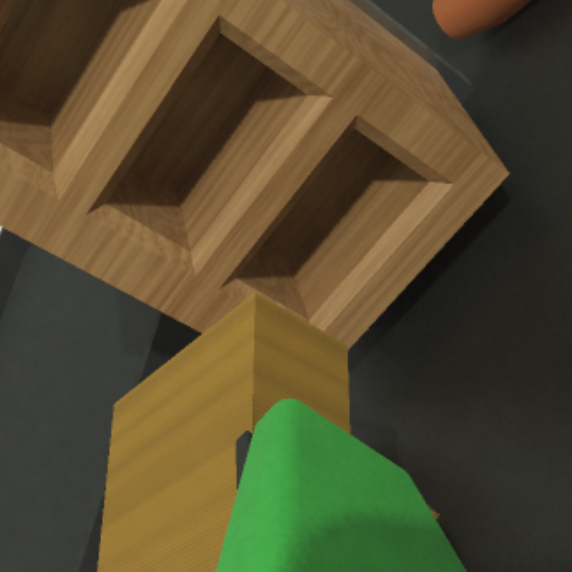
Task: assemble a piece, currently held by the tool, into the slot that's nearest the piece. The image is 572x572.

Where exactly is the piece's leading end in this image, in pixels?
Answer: (225,375)
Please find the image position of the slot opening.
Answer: (206,157)
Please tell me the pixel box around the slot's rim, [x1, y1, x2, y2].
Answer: [106, 39, 311, 259]
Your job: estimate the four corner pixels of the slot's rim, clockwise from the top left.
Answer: (222,39), (311,101), (192,259), (106,210)
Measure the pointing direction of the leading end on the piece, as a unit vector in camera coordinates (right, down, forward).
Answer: [0.04, -0.87, 0.48]
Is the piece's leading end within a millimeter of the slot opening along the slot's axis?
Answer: no
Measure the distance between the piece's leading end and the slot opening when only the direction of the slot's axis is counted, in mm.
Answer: 37.3 mm
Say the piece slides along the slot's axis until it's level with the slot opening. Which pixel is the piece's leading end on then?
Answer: (187,206)
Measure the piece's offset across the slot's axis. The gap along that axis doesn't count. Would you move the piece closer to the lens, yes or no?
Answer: Yes
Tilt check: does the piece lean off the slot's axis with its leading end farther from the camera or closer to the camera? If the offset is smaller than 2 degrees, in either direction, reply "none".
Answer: closer
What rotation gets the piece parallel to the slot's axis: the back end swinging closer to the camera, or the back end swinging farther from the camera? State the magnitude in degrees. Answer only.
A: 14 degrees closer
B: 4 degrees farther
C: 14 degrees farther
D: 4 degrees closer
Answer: A
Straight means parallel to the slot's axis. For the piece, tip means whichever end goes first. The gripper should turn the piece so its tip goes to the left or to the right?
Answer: So the tip goes to the left.
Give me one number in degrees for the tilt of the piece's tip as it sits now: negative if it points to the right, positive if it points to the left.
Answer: -12°
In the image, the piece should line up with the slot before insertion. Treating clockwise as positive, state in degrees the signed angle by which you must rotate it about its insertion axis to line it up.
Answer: -2°
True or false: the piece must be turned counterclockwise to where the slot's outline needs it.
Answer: True
